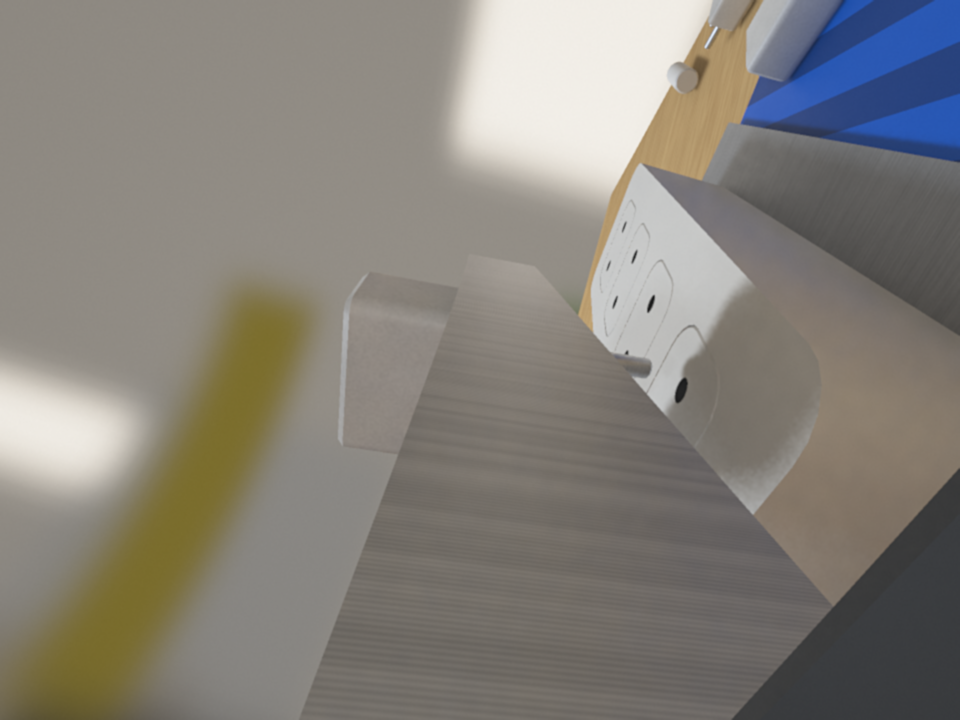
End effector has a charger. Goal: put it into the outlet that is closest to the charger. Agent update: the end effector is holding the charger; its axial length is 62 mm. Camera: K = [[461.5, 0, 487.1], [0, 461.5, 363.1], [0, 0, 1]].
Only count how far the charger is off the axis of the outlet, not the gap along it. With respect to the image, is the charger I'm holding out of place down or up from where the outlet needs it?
up
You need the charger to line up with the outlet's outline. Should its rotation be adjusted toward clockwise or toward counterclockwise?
It should be adjusted toward clockwise.
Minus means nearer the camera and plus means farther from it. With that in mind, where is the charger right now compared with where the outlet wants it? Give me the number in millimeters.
+4 mm
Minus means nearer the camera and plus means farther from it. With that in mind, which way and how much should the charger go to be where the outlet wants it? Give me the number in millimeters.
-4 mm
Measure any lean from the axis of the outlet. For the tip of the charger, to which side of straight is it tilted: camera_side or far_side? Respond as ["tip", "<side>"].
["tip", "far_side"]
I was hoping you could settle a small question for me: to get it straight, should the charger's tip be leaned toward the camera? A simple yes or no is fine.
Yes
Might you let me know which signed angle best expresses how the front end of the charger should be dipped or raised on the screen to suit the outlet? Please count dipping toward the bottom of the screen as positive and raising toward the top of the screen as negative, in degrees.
+7°
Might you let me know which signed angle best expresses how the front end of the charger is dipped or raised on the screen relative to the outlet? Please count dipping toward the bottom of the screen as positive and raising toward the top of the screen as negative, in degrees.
-7°
